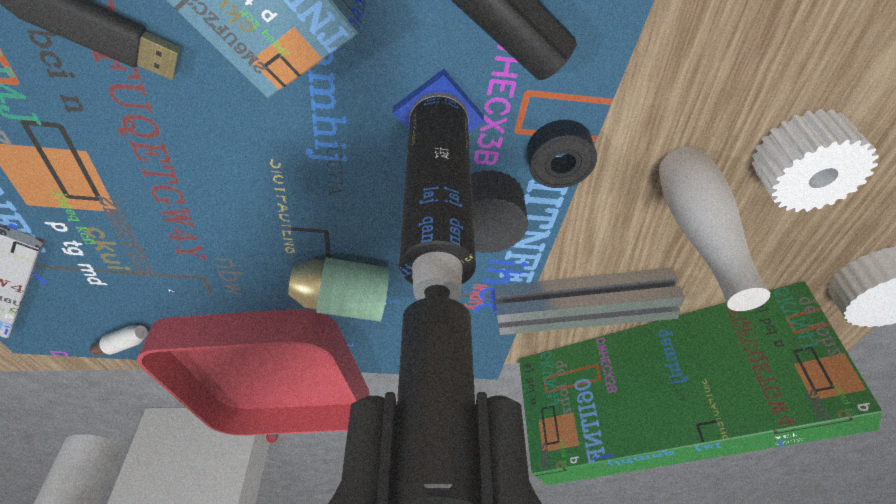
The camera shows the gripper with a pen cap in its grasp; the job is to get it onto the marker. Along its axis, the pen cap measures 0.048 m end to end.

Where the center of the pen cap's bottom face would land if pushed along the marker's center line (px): [436, 306]
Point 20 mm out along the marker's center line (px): [436, 376]
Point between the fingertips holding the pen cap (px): [436, 404]
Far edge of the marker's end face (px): [436, 314]

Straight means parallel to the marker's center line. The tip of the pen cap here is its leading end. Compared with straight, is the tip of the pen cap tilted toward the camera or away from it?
The tip is tilted 3.2° away from the camera.

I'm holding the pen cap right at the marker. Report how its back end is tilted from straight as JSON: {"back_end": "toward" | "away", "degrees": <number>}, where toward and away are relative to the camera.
{"back_end": "toward", "degrees": 3.2}
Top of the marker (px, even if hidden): [436, 310]
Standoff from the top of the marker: 3.7 mm
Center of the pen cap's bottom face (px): [436, 317]
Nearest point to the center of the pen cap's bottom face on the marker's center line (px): [436, 321]
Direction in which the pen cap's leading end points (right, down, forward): [0.00, -0.71, 0.70]
